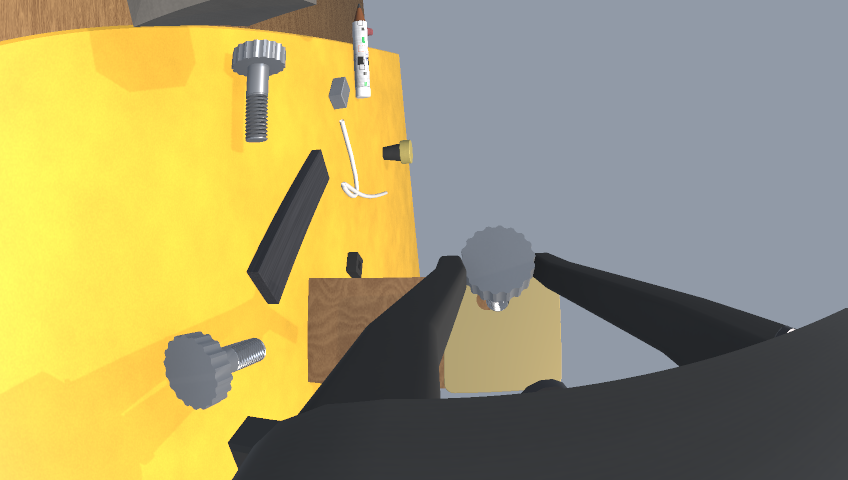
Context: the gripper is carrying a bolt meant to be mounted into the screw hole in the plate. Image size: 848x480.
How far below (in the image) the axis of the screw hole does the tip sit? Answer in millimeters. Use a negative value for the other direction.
2.6
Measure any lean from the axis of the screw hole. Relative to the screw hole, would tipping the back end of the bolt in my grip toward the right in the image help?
Yes
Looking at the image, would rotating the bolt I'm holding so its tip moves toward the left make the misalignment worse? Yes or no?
No
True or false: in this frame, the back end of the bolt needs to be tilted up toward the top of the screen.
False
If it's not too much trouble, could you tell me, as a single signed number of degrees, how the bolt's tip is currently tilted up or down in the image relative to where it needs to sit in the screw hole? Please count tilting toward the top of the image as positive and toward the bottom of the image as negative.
-16°
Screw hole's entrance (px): x=487, y=299
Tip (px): x=497, y=300
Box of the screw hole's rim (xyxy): [476, 288, 497, 310]
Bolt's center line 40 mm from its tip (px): x=497, y=268
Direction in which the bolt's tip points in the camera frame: [0.19, 0.48, 0.85]
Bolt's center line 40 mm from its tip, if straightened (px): x=508, y=295
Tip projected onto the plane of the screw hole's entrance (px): x=491, y=303
